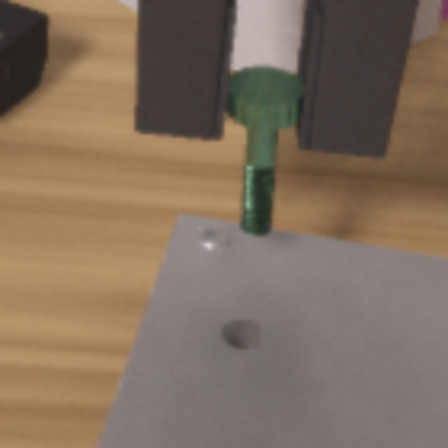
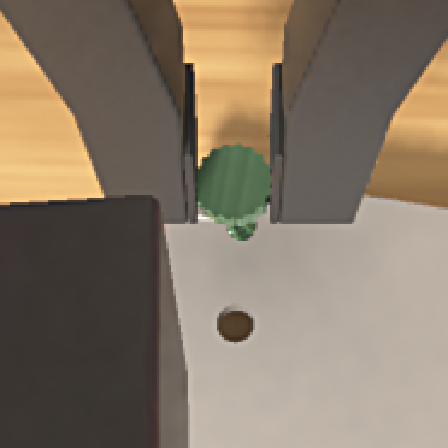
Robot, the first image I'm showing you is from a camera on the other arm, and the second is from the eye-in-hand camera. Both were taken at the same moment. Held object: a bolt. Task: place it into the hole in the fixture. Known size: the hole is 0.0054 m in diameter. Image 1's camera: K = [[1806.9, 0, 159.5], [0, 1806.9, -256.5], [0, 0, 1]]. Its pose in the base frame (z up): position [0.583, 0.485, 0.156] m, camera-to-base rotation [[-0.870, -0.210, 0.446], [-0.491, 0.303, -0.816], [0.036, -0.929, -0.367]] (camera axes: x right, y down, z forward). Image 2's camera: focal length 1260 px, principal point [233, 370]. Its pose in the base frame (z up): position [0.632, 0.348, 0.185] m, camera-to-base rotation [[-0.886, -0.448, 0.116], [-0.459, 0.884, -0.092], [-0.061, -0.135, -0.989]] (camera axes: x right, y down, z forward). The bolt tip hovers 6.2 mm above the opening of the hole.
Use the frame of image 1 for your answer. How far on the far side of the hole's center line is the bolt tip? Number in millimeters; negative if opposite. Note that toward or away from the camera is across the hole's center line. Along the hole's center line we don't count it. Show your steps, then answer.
Bottom at [256, 228], hole at [243, 334]
Gap along the axis ≈ 6.2 mm
Pushed straight in, it lands at [253, 269]
Its miss has a component of 65.2 px away from the camera
Scale that way ≈ 5.33 px/mm
Offset = 65.2 / 5.33 = 12.2 mm
Answer: 12.2
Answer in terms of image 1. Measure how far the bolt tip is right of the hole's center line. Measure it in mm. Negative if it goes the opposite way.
0.6
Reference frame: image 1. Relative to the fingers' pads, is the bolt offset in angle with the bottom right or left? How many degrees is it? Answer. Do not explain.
3° right
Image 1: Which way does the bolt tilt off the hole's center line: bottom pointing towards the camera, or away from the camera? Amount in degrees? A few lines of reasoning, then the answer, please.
Bottom at [256, 228]
20 mm back along its center line: [265, 87]
If it were straight, that would be at [265, 89]
The difference has a component of 2.4 px away from the camera
At about 4.51 px/mm, that's 2.4 / 4.51 = 0.5 mm
Its back end leans asin(0.5 / 20) = 1° that way, so its bottom points towards the camera
Answer: 1° towards
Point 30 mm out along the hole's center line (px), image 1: [257, 118]
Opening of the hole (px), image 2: [235, 323]
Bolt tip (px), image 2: [242, 227]
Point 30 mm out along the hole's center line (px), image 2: [220, 279]
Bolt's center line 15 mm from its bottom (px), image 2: [235, 194]
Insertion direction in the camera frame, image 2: [0.06, 0.13, 0.99]
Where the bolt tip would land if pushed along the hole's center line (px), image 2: [244, 238]
